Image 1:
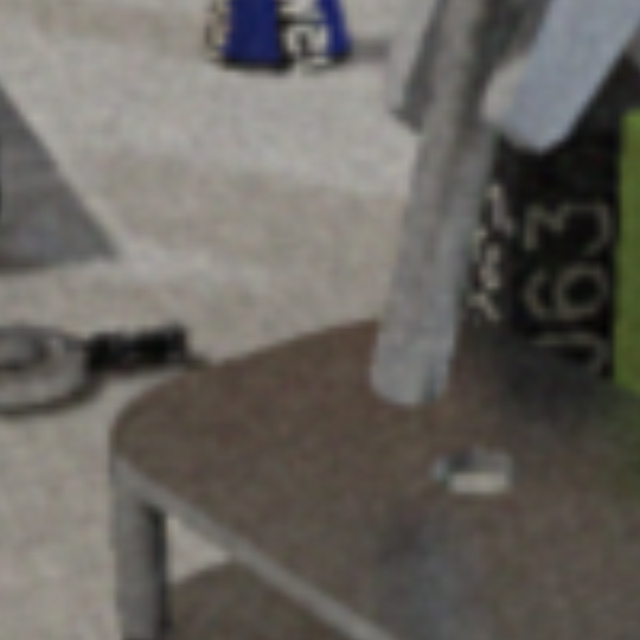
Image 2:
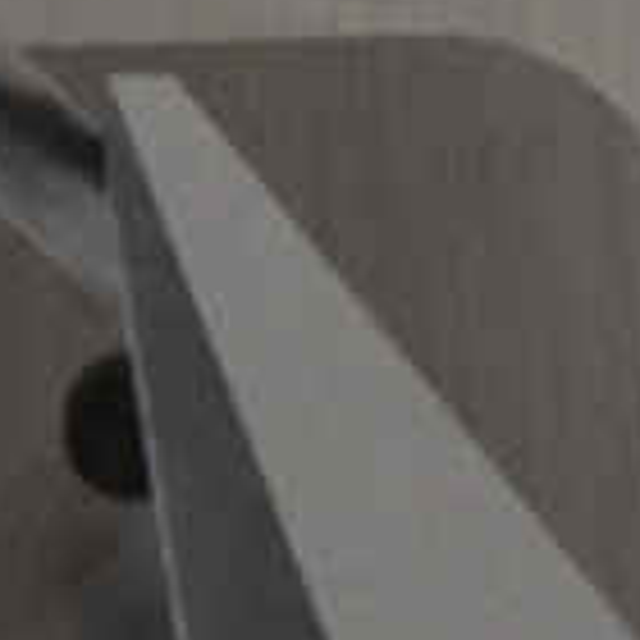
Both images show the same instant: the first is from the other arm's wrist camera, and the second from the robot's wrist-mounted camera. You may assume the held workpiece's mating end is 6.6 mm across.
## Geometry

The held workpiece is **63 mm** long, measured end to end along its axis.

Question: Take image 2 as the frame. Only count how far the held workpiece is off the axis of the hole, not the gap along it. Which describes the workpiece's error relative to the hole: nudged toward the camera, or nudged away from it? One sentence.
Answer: It's nudged away from the camera.
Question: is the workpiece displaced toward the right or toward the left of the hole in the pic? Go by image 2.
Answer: toward the right
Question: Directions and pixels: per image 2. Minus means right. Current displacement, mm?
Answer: -7.0 mm
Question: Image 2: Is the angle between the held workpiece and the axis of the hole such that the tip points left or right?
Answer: Right
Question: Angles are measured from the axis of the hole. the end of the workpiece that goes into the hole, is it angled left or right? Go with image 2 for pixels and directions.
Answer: right
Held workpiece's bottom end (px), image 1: (406, 382)
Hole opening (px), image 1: (478, 470)
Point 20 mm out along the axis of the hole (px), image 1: (480, 266)
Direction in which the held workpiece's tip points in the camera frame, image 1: [-0.25, 0.82, 0.51]
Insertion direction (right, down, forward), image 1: [-0.06, 0.92, 0.38]
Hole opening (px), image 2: (131, 424)
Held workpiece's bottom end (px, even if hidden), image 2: (222, 324)
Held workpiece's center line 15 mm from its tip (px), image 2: (123, 234)
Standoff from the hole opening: 7.4 mm
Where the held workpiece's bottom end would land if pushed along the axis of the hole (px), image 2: (237, 368)
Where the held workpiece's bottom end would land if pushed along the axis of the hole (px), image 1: (406, 455)
